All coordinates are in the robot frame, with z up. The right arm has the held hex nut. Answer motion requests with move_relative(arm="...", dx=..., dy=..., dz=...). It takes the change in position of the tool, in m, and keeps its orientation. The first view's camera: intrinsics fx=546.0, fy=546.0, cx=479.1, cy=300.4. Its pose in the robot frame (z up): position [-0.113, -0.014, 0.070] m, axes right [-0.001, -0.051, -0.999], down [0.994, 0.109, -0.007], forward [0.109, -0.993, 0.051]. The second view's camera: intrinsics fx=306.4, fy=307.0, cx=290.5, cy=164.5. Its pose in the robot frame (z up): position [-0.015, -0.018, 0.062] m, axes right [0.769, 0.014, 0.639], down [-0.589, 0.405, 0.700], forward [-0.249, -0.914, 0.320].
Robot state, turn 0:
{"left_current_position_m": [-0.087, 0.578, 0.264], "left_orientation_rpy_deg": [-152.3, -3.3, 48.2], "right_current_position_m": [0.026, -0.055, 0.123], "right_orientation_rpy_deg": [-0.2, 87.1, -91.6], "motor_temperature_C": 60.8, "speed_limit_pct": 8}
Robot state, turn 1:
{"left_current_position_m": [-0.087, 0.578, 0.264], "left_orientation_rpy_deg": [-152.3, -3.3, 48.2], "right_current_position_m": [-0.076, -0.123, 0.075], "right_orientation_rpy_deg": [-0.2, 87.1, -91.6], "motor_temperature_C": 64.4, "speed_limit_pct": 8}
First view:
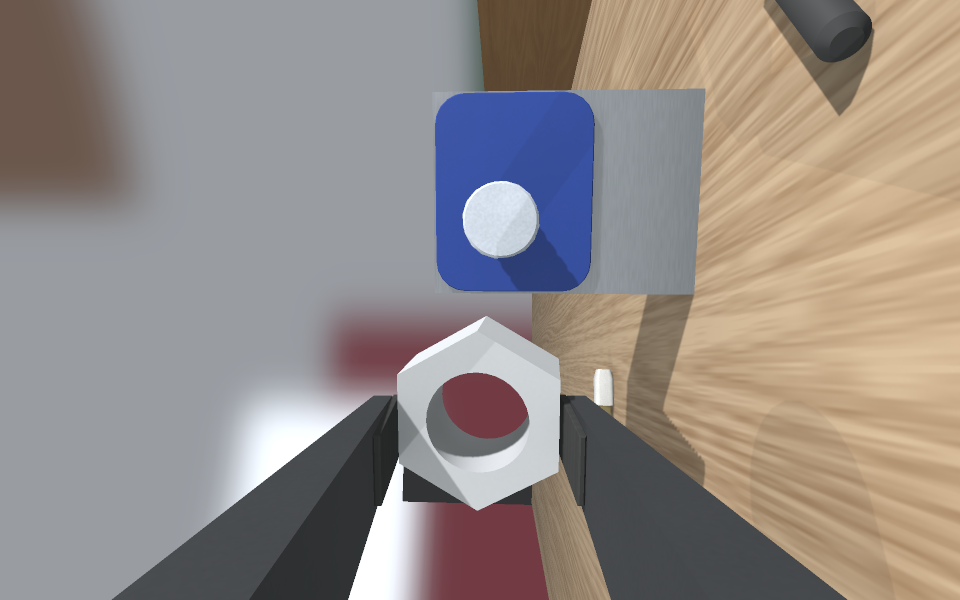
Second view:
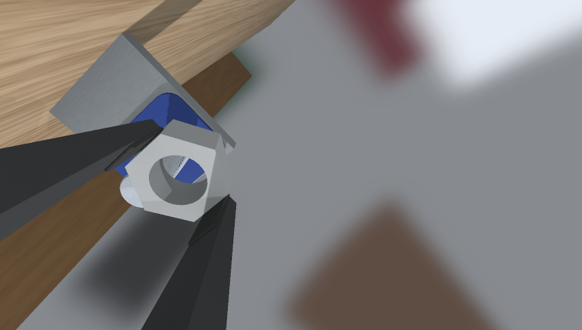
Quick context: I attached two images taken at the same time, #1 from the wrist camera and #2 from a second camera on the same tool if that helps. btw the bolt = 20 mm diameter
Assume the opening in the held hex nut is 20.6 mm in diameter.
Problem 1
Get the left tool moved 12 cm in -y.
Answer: move_relative(arm="left", dx=0.000, dy=-0.120, dz=0.000)

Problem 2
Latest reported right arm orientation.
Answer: [-0.2, 87.1, -91.6]

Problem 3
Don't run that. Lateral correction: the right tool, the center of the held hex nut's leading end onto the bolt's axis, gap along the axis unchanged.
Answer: move_relative(arm="right", dx=-0.040, dy=0.001, dz=-0.003)

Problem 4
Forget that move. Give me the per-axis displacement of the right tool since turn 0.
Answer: [-0.102, -0.068, -0.048]
